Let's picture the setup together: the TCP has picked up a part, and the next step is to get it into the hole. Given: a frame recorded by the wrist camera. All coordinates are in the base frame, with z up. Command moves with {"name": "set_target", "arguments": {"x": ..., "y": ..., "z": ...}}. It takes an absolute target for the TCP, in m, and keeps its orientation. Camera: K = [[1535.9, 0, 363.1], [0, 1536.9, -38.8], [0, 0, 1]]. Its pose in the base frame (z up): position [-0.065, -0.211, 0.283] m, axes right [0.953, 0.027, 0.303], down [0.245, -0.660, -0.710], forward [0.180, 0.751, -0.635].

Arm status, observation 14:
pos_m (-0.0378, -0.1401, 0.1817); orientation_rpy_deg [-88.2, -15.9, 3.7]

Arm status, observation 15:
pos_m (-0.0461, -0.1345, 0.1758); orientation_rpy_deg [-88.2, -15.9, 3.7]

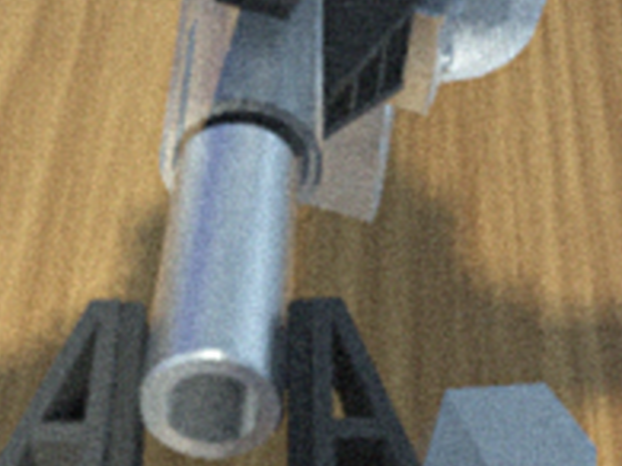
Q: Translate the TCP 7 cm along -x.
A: {"name": "set_target", "arguments": {"x": -0.1161, "y": -0.1345, "z": 0.1758}}

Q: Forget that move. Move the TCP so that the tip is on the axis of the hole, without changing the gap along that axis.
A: {"name": "set_target", "arguments": {"x": -0.0451, "y": -0.1350, "z": 0.1726}}

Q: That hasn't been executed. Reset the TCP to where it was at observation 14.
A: {"name": "set_target", "arguments": {"x": -0.0378, "y": -0.1401, "z": 0.1817}}
